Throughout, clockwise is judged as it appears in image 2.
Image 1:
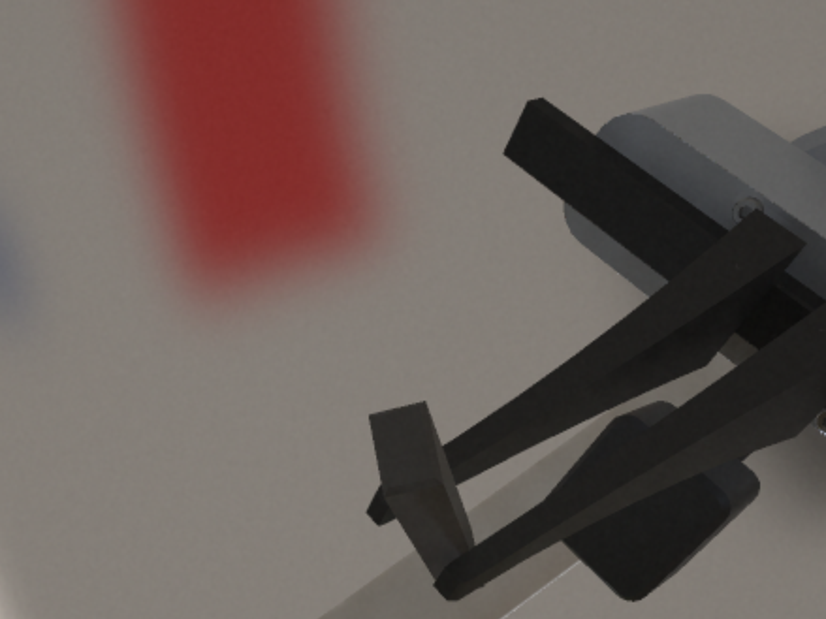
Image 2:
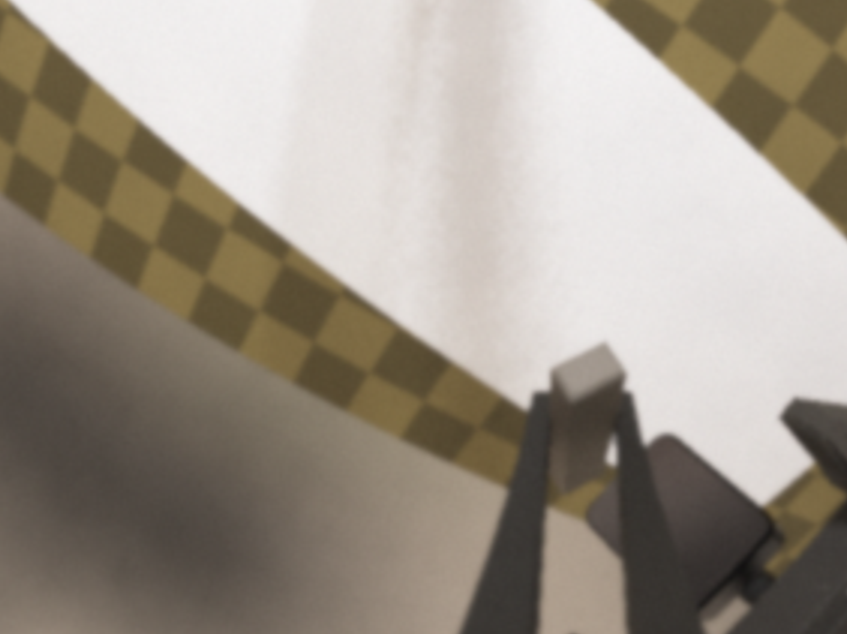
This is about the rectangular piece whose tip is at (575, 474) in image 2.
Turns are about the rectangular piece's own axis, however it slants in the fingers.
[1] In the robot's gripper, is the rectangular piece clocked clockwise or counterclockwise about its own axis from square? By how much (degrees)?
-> 31 degrees counterclockwise
